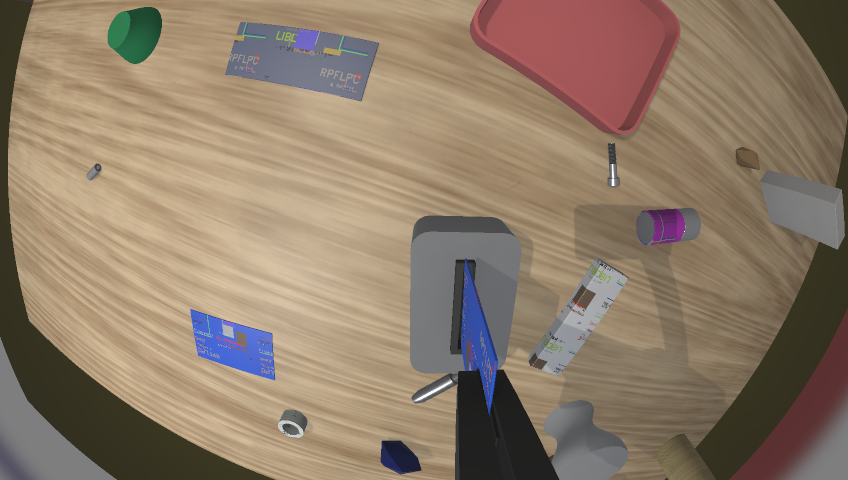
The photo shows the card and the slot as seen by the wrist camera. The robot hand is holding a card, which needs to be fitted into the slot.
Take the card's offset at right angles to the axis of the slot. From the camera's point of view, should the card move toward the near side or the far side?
Toward the far side.
